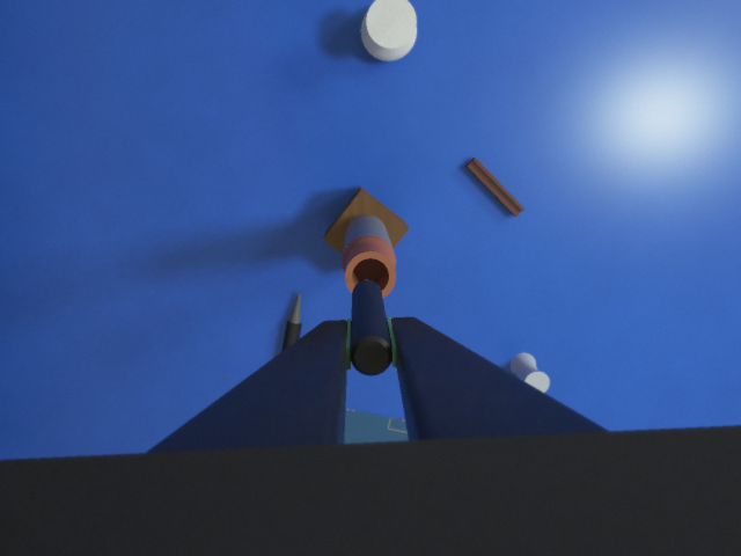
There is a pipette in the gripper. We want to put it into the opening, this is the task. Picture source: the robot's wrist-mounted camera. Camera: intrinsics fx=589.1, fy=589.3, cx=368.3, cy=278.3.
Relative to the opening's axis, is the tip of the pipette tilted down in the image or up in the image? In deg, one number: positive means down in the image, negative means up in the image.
0
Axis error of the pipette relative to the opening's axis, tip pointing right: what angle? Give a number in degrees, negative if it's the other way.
0
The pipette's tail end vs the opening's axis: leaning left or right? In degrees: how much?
0°
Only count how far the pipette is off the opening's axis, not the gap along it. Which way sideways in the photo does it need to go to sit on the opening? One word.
right
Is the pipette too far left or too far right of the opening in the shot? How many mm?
Left, 1.8 mm
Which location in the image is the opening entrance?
(370, 276)
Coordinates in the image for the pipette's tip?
(366, 281)
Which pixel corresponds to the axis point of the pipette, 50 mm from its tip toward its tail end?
(368, 319)
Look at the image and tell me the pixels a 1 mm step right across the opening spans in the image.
2.6
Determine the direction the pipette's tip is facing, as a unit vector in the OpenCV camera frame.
[-0.02, -0.22, 0.98]
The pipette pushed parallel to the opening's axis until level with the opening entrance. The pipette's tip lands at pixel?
(365, 276)
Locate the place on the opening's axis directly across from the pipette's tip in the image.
(371, 281)
